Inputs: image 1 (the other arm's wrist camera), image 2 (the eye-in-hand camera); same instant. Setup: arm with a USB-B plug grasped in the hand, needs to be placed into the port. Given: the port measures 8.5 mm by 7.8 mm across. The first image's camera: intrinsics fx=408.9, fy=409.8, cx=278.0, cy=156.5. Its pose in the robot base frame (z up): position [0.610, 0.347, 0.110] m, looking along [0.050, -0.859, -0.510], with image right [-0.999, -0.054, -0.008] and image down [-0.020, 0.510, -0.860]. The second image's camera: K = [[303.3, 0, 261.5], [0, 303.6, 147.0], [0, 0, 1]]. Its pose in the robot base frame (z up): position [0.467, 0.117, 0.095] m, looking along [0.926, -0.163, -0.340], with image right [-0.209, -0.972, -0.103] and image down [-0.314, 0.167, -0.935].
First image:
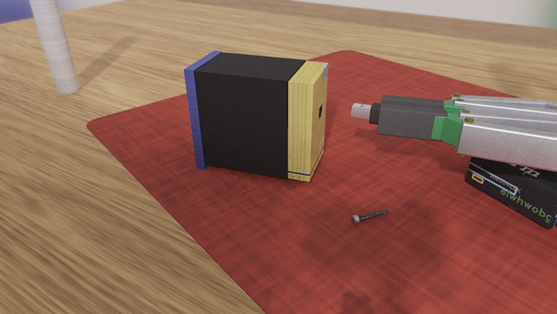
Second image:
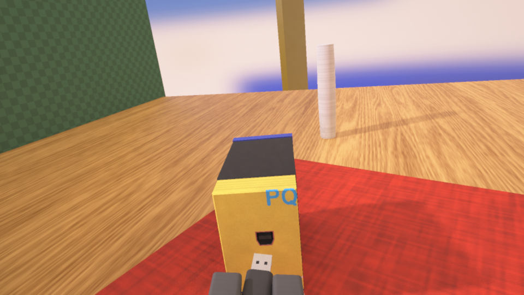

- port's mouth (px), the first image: (320, 111)
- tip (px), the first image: (352, 110)
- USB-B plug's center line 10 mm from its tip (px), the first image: (368, 112)
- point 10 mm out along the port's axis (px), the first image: (335, 113)
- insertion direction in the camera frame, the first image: [-0.95, -0.15, 0.28]
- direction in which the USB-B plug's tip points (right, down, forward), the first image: [-0.93, -0.18, 0.32]
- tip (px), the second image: (262, 260)
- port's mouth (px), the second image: (265, 238)
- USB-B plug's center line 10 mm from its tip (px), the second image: (260, 277)
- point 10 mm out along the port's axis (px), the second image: (264, 251)
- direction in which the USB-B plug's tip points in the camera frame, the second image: [0.12, -0.35, 0.93]
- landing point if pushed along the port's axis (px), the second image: (265, 231)
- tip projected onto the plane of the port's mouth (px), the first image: (320, 106)
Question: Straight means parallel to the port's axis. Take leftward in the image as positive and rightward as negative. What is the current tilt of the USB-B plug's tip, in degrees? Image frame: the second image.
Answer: -3°
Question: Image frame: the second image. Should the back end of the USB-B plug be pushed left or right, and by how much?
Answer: Right, 3°
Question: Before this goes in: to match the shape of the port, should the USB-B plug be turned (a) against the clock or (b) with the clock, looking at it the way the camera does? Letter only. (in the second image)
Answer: a
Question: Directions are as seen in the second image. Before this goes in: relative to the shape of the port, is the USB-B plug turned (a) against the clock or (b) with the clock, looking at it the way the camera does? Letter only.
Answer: b
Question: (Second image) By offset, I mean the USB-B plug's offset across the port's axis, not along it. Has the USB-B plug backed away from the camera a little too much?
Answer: No
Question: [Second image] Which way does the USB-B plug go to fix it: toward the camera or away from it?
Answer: Away from the camera, 3.9 mm.
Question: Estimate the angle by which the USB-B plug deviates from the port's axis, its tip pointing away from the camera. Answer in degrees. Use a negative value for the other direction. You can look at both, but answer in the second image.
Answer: 0
